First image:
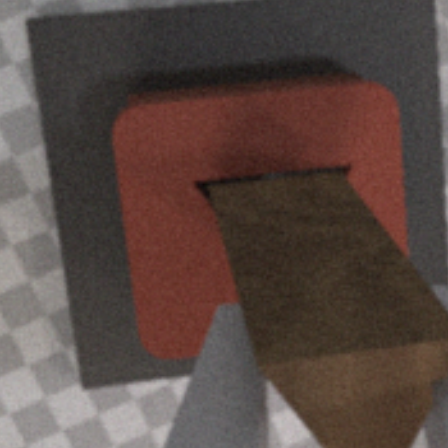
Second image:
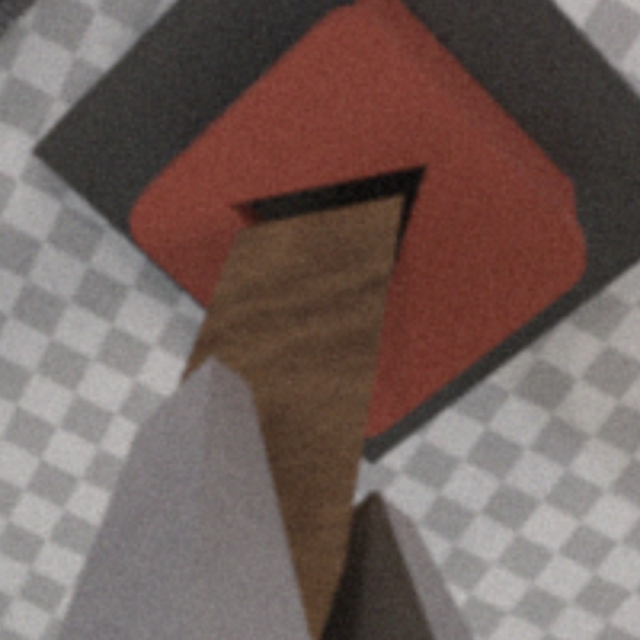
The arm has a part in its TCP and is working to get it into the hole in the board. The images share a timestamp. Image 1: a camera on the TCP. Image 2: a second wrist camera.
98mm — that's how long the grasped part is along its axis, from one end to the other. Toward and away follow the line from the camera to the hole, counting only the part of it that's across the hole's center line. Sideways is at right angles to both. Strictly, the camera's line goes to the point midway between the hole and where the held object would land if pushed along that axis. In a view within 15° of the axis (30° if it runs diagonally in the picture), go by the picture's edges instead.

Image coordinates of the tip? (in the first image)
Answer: x=278, y=215

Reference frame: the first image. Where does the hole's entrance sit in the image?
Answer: x=277, y=218

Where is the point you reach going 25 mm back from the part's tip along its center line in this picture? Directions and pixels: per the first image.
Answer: x=294, y=249

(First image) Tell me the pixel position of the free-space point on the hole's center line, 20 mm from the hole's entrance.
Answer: x=289, y=243

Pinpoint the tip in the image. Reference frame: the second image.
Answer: x=332, y=256

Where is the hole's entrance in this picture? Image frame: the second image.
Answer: x=342, y=238

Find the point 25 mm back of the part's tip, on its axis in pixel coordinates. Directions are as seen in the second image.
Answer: x=314, y=328

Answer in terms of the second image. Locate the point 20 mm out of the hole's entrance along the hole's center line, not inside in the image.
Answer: x=328, y=293

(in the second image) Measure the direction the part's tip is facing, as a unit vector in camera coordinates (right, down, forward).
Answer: [0.11, -0.49, 0.86]

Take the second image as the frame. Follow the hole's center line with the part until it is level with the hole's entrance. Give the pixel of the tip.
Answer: x=335, y=244

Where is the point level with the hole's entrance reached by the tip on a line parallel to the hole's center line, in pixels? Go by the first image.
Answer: x=276, y=210

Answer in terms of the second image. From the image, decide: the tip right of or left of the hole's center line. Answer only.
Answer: Left

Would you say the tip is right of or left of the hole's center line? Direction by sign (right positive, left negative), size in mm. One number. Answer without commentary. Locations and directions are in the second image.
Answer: -0.8

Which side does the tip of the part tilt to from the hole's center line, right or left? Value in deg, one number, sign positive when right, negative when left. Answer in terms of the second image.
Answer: 0
